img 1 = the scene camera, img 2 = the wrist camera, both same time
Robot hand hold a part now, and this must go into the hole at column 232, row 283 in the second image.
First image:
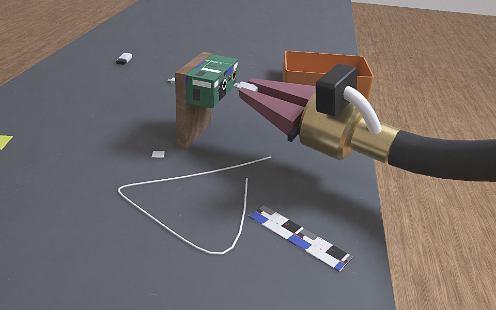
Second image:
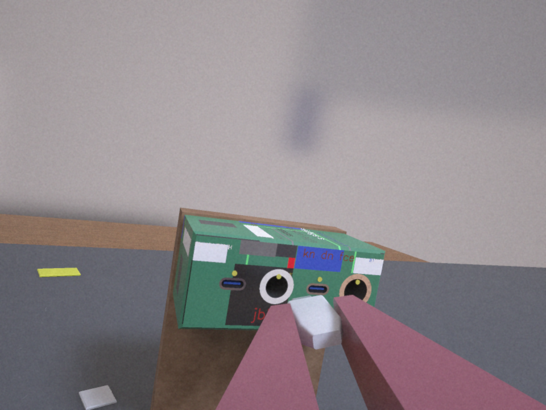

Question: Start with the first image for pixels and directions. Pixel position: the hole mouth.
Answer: (219, 89)
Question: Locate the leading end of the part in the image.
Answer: (234, 84)
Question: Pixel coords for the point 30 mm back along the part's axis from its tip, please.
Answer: (254, 90)
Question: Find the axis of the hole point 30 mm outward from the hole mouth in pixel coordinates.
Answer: (241, 93)
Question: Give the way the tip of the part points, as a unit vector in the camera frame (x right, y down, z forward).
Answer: [-0.88, -0.29, 0.37]
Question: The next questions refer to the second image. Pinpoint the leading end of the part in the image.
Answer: (301, 299)
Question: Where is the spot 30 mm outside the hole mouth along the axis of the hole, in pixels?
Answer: (252, 316)
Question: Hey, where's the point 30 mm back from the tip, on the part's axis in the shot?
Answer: (324, 336)
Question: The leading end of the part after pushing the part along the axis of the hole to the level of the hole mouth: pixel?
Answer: (290, 288)
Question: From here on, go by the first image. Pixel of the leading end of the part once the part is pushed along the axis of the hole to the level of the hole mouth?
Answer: (226, 83)
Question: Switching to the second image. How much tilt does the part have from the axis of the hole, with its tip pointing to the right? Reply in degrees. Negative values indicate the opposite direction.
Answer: 9
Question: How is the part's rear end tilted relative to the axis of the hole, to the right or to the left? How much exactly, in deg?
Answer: left, 9°
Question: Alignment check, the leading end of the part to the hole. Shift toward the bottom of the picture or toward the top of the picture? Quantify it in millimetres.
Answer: up, 4.7 mm
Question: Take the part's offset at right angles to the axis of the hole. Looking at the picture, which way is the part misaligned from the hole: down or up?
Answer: Down
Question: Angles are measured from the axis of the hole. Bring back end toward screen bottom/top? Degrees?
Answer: Toward screen bottom, 2°
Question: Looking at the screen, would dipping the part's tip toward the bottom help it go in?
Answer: No
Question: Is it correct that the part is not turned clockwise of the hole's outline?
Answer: Yes
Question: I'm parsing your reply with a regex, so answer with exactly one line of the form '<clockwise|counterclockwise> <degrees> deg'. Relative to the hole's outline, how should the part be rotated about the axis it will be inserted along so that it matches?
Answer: clockwise 17 deg
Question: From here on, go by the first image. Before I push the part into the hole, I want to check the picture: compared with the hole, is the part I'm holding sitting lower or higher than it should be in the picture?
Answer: higher
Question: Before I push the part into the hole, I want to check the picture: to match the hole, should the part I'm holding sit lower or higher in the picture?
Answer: lower
